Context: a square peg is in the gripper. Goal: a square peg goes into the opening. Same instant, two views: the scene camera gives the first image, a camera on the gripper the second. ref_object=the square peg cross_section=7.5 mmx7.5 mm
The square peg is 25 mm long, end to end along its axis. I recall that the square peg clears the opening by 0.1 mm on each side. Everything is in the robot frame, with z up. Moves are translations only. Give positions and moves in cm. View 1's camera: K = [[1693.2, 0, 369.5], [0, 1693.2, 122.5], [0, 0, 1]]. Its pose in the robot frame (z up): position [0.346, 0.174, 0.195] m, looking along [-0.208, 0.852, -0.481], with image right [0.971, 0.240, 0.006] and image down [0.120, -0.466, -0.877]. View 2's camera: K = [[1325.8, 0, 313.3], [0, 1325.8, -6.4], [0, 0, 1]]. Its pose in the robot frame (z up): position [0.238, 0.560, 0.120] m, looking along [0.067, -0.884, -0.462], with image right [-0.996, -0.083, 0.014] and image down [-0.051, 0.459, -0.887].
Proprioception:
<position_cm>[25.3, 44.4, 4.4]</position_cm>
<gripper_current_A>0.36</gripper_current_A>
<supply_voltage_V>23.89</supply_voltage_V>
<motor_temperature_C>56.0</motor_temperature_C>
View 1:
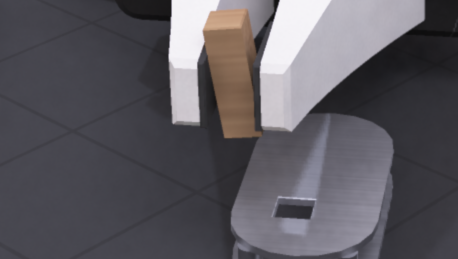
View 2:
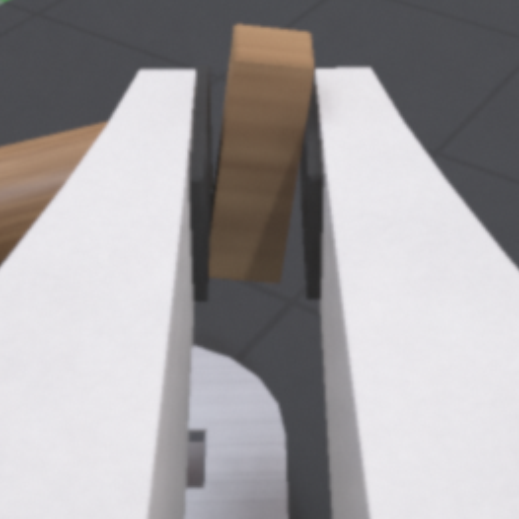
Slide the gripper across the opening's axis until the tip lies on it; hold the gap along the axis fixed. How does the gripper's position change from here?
[0.7, 0.7, 0.0]
